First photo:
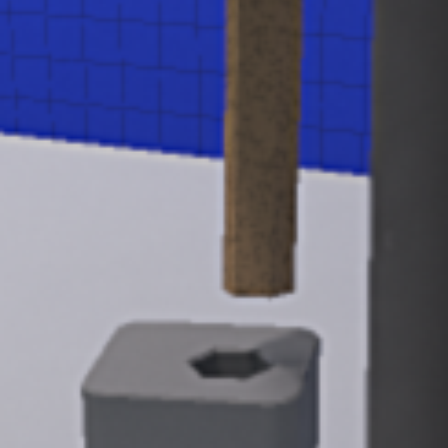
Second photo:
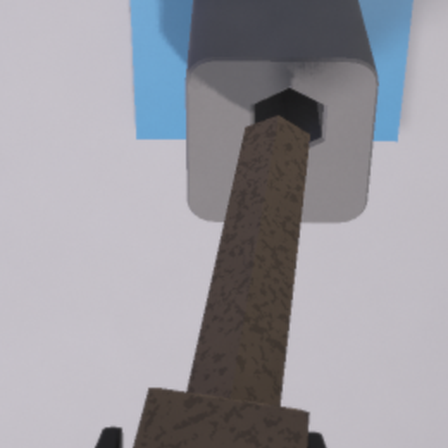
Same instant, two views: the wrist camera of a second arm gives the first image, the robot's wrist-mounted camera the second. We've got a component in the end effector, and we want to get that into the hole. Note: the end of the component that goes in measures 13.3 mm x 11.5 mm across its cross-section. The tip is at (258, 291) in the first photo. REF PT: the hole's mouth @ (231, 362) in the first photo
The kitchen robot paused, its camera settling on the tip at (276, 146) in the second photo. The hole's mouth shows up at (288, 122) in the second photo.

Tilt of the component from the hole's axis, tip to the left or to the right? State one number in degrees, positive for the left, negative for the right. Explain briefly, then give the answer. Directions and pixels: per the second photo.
Tip at (276, 146)
50 mm back along its center line: (235, 392)
If it were straight, that would be at (292, 394)
The difference has a component of 56.2 px to the left
At about 7.89 px/mm, that's 56.2 / 7.89 = 7.1 mm
Its tail end leans asin(7.1 / 50) = 8° that way, so its tip points to the right
=> -8

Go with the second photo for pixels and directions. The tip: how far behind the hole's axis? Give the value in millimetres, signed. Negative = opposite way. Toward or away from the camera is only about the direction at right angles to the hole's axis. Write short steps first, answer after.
The second photo: tip at (276, 146), hole at (288, 122)
The first photo: tip at (258, 291), hole at (231, 362)
Let g be the gap along the axis, d the offset away from the second photo's camera, and s the offset to the right in the second photo
s ≈ -2.5 mm
In the second photo it looks 3.8 mm out along the axis: 0.6 g + 0.8 d + 0.01 s = 3.8
In the first photo it looks 12.8 mm out along the axis: 0.92 g + 0.03 d - 0.38 s = 12.8
Solving: g = 13.0 mm, d = -5.0 mm
=> -5.0

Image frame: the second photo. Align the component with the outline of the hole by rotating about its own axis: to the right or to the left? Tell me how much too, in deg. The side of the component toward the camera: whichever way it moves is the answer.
Left, 1°

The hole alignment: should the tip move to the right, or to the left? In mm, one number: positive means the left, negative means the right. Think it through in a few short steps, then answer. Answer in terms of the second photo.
Tip at (276, 146), hole at (288, 122)
Gap along the axis ≈ 12.9 mm
Pushed straight in, it lands at (273, 103)
Its miss has a component of 13.3 px to the left
Scale that way ≈ 5.22 px/mm
Offset = 13.3 / 5.22 = 2.5 mm
=> -2.5

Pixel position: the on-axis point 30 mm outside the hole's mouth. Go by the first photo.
(230, 203)

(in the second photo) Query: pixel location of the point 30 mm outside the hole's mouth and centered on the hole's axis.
(298, 234)

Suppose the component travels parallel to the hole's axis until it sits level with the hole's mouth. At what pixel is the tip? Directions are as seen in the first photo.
(258, 357)
